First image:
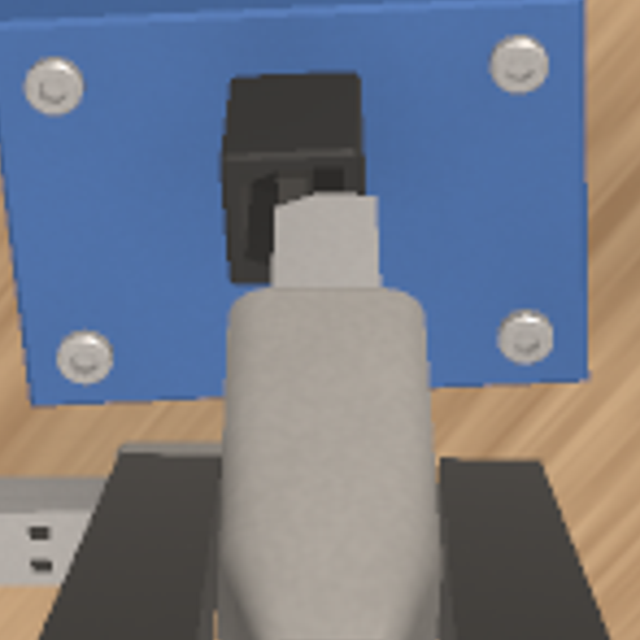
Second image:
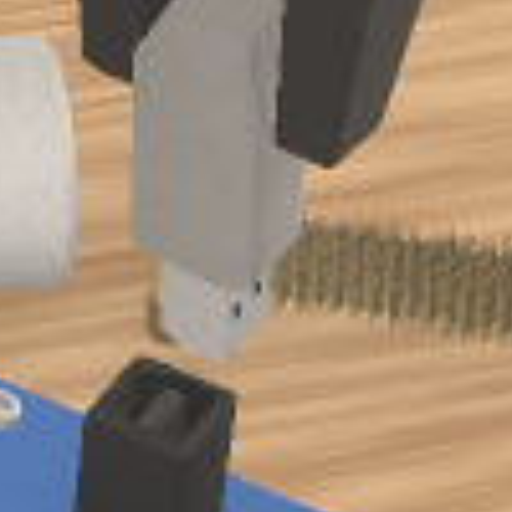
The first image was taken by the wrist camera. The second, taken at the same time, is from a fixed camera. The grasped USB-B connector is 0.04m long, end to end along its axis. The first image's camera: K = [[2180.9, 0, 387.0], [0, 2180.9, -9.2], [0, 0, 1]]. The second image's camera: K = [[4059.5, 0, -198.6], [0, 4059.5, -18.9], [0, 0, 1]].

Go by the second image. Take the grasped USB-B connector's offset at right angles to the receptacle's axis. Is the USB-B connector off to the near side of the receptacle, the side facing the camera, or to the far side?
far
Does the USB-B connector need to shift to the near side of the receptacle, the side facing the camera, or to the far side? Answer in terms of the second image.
near
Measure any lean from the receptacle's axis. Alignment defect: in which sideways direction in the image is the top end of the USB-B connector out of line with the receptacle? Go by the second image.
Left
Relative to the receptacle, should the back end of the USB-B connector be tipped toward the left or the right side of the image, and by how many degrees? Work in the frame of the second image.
Toward the right side, 3 degrees
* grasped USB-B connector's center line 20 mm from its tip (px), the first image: (326, 431)
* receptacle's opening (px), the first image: (293, 220)
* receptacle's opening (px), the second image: (161, 402)
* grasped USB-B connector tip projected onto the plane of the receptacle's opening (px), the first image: (325, 183)
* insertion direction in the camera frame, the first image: [-0.01, -0.38, 0.92]
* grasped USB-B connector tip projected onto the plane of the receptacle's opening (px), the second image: (201, 395)
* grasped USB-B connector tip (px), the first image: (324, 236)
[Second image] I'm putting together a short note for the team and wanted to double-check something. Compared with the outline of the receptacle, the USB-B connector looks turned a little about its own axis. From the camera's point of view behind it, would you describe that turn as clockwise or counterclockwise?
Clockwise
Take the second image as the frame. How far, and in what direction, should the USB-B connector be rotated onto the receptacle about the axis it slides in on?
4 degrees counterclockwise
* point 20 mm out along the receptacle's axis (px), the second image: (182, 229)
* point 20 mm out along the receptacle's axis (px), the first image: (286, 361)
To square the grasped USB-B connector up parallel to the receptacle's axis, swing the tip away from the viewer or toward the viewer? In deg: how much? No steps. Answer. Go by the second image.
10° toward
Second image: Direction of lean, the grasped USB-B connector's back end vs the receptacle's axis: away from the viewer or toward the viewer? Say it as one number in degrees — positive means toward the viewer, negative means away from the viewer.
10
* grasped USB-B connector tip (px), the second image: (211, 324)
